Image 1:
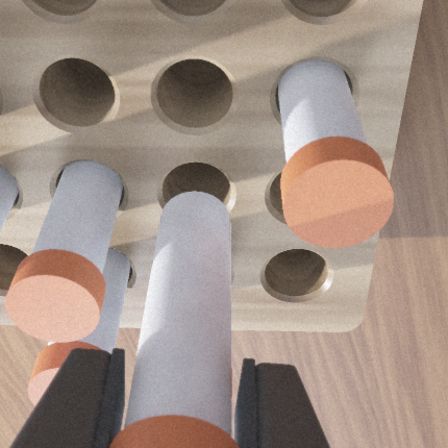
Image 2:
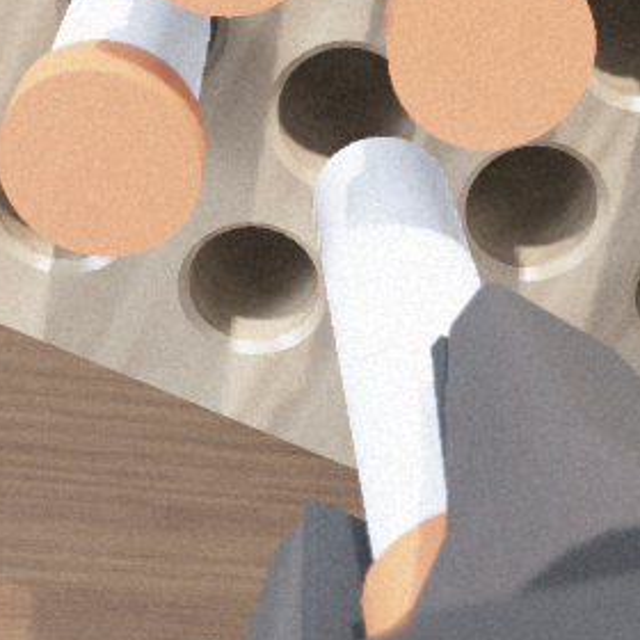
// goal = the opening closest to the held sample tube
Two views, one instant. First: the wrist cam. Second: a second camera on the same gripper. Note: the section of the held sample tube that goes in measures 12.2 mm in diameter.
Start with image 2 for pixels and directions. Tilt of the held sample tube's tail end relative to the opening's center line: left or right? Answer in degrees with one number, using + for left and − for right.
-5
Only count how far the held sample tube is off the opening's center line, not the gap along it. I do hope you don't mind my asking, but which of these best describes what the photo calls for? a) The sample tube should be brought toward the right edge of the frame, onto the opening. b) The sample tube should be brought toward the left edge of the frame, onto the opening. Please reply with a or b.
b
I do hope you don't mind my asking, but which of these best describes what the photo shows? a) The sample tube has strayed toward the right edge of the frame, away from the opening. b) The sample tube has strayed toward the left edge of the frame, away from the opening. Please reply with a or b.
a
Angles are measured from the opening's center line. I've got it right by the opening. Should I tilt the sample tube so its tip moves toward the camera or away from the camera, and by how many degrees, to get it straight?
Tip away from the camera, 3°
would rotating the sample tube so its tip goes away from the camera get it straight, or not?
yes
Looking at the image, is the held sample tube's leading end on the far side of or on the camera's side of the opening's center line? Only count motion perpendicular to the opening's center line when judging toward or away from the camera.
far side
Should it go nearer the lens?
Yes
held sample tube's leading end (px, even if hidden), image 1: (195, 218)
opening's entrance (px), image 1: (196, 194)
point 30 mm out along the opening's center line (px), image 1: (187, 305)
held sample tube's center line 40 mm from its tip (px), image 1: (181, 390)
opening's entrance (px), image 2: (347, 119)
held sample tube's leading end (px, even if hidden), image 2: (379, 194)
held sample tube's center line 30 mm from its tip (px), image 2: (429, 395)
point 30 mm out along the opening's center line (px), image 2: (353, 274)
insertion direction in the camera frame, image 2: [-0.06, -0.60, 0.80]
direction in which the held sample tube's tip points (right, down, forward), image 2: [-0.15, -0.64, 0.75]
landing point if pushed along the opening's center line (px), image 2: (375, 139)
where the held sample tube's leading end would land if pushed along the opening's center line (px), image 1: (198, 180)
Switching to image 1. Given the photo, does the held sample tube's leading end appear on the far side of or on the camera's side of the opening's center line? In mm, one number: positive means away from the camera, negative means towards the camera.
-3.2
